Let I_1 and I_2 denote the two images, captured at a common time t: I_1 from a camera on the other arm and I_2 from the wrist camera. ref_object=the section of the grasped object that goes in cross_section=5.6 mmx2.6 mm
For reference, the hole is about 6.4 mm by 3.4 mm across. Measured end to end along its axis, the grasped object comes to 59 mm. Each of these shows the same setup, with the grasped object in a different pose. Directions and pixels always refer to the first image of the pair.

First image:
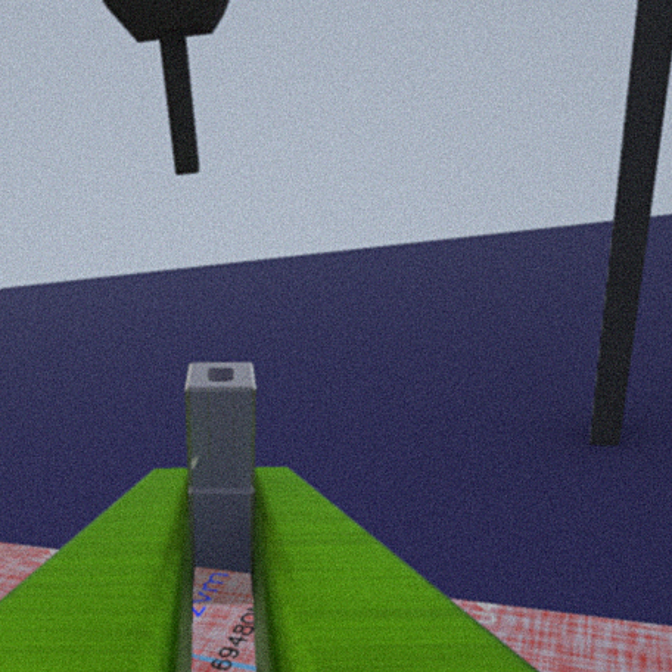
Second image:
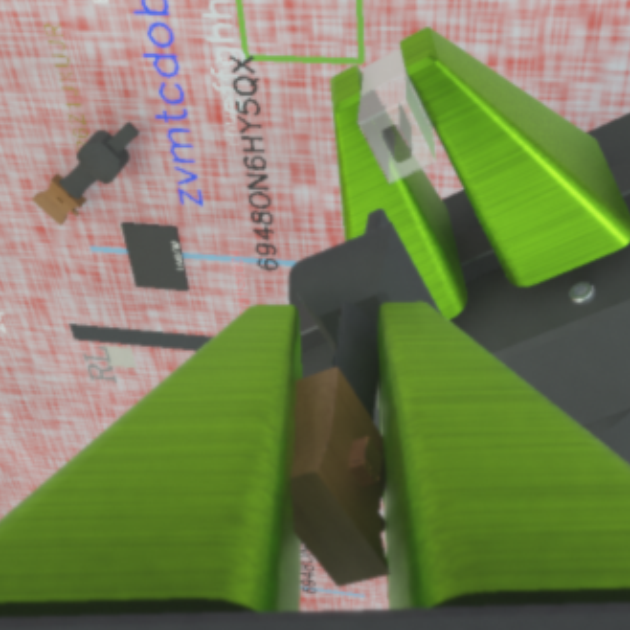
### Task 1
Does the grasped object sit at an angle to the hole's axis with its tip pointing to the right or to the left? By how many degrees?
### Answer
5° right
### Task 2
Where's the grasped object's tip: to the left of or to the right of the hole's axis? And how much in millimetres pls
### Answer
3.4 mm left
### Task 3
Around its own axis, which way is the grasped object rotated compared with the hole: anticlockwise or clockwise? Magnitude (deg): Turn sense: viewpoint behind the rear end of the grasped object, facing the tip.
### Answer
0°
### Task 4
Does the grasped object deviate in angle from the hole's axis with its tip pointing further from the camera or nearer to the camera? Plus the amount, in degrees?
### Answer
1° further
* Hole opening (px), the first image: (220, 374)

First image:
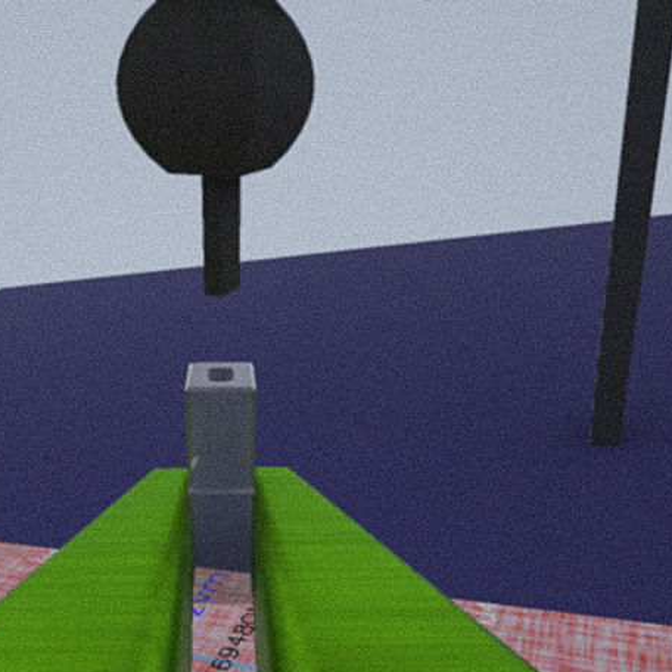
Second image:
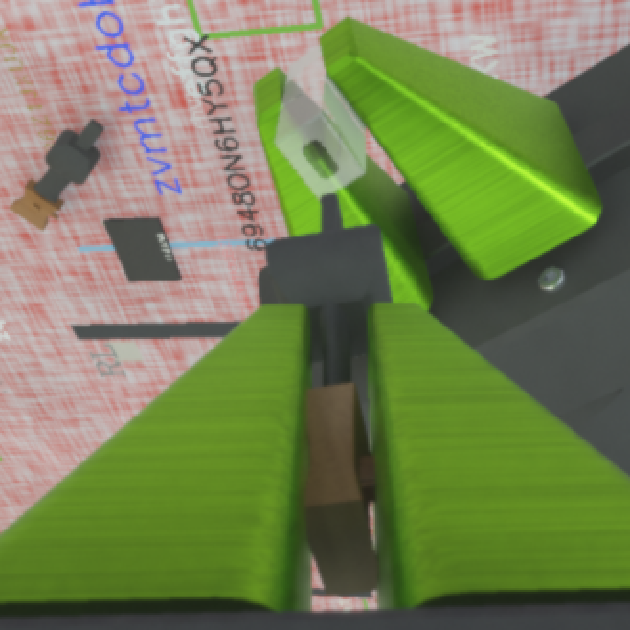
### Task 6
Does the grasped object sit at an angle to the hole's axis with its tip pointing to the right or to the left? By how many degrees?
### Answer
0°
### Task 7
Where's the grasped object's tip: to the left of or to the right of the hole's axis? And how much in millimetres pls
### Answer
0.3 mm right
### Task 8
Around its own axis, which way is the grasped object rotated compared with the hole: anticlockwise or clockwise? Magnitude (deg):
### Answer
25° clockwise
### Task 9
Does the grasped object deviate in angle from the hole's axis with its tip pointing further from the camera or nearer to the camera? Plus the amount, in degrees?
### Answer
5° further
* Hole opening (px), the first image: (220, 374)

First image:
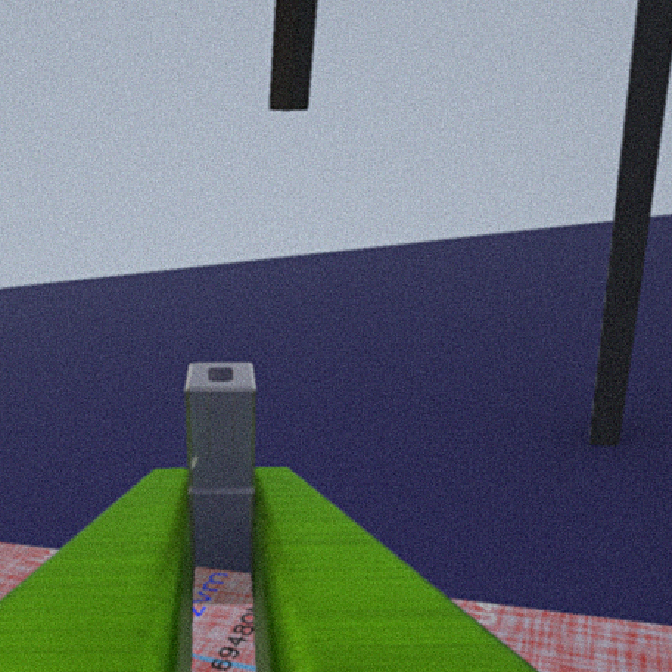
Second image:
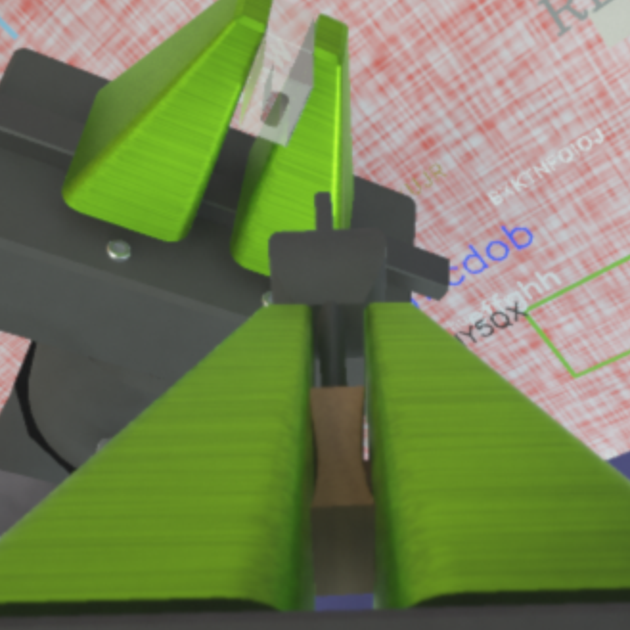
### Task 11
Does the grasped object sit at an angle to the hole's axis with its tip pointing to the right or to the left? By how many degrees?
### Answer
2° left
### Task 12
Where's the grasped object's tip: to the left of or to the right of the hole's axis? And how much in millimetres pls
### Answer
7.6 mm right
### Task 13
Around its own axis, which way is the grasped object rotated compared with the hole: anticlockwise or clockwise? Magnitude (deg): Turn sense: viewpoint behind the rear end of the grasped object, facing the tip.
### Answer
25° anticlockwise
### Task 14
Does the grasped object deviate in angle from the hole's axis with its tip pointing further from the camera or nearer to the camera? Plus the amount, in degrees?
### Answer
0°
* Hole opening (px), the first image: (220, 374)

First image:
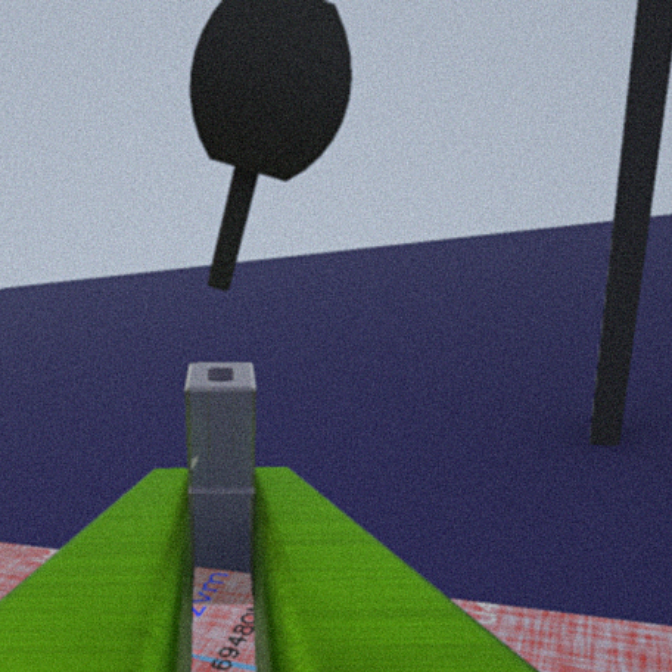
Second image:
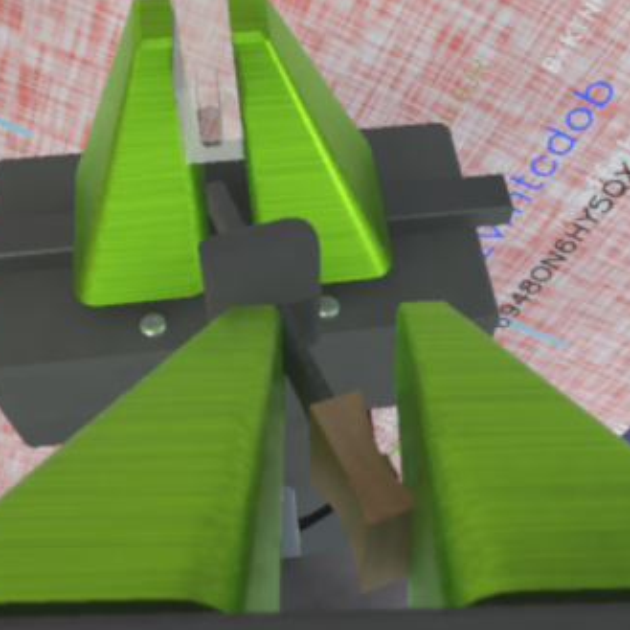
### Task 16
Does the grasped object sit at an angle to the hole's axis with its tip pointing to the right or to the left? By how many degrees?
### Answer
15° left
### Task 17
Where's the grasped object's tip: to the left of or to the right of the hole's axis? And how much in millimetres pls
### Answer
0.1 mm left
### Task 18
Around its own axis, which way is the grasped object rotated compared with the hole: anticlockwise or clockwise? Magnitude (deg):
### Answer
0°
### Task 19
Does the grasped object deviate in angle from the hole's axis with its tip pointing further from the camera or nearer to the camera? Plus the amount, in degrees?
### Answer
6° further
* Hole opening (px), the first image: (220, 374)
